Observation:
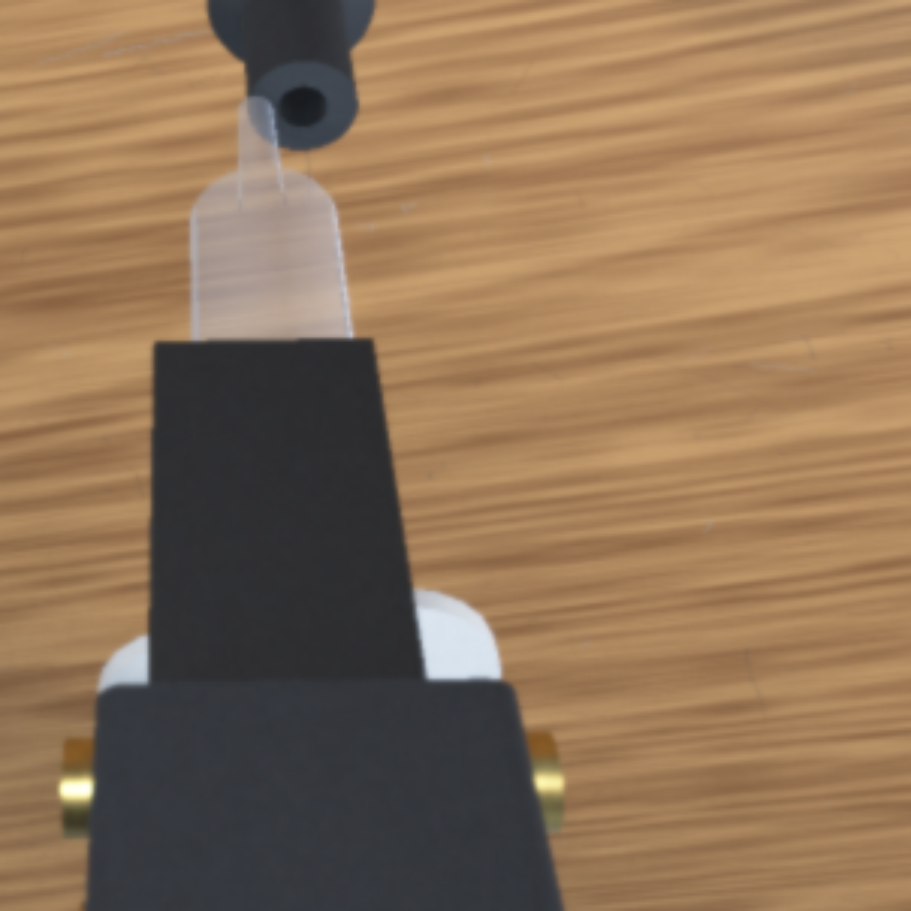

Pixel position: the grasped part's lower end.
(255, 110)
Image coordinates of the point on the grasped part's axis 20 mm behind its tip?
(264, 233)
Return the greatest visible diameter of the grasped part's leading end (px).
34 px
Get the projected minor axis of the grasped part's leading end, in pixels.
27 px
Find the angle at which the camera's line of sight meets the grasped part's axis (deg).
37°
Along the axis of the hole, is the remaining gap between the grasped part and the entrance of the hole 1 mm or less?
yes
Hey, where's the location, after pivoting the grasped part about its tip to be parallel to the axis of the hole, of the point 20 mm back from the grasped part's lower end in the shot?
(264, 233)
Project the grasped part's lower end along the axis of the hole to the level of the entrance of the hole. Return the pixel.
(255, 107)
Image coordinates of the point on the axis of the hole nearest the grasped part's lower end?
(303, 109)
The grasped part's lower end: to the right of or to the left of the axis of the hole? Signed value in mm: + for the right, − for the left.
-5
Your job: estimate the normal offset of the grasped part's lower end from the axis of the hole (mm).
5 mm
